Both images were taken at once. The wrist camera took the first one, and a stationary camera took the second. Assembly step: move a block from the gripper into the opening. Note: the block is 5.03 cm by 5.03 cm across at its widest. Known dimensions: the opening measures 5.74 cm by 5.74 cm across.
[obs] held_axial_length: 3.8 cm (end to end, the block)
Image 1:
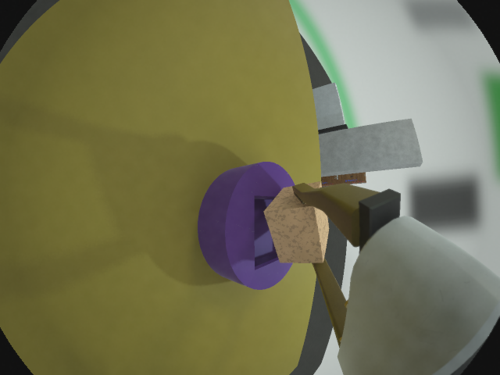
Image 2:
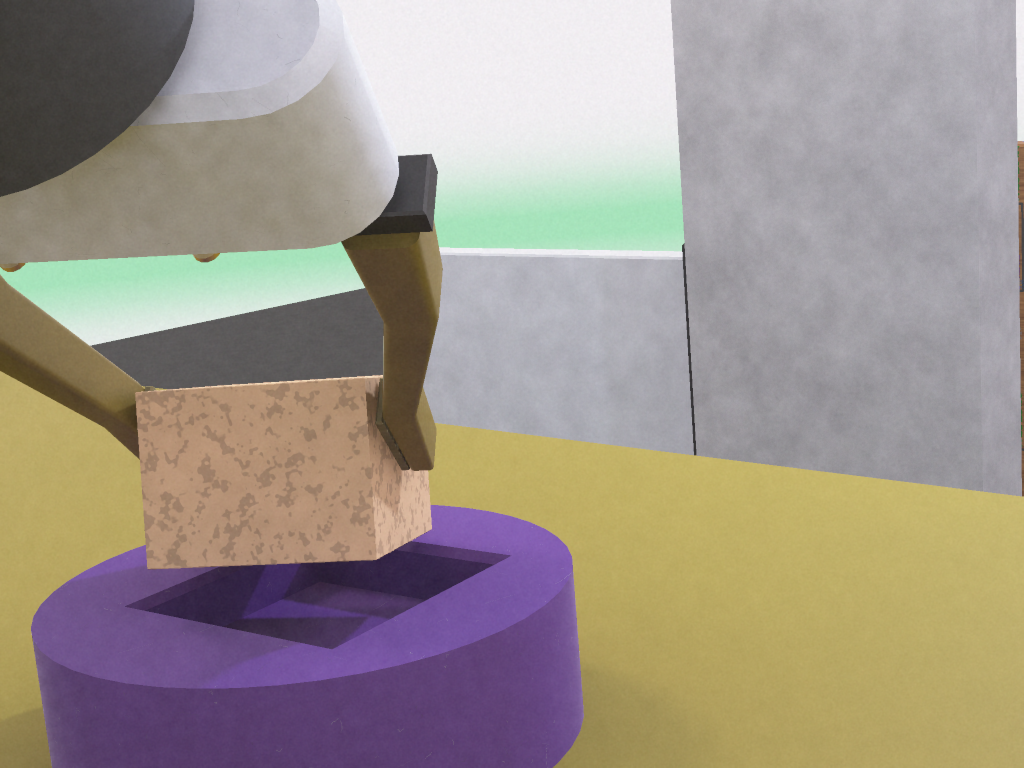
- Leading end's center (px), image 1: (282, 223)
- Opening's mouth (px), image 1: (275, 229)
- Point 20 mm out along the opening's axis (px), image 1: (294, 231)
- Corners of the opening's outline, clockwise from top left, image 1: (255, 198), (290, 199), (290, 252), (256, 267)
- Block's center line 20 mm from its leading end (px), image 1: (303, 221)
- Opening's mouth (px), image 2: (321, 580)
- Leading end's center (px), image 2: (298, 548)
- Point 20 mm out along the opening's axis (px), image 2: (312, 494)
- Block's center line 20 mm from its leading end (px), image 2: (292, 460)
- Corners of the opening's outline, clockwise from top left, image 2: (137, 604), (314, 530), (499, 557), (331, 644)
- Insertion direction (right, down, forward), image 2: [0.08, 0.98, 0.20]
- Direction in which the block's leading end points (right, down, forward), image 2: [0.06, 1.00, 0.02]
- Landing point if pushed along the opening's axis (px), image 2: (301, 576)
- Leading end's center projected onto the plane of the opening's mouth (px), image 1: (275, 222)
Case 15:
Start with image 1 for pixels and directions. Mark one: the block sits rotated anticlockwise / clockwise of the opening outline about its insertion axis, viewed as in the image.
anticlockwise
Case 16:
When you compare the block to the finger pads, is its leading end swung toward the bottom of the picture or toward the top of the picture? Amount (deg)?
2° down
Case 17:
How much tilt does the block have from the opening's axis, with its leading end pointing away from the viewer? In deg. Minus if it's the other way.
-8
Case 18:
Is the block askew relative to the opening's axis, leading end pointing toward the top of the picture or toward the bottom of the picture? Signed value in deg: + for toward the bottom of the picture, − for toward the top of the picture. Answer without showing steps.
7
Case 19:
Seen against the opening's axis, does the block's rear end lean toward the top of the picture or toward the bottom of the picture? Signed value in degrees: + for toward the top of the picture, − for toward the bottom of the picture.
7
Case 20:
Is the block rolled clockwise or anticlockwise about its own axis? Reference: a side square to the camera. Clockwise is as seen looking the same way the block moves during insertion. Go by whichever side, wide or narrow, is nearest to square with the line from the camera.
Anticlockwise
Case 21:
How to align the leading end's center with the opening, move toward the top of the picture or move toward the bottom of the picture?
Down
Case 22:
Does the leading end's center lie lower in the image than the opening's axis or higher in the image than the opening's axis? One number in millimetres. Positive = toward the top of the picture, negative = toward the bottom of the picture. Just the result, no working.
6.3
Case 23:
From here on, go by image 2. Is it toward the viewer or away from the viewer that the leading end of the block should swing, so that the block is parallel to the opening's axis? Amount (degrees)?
10° away
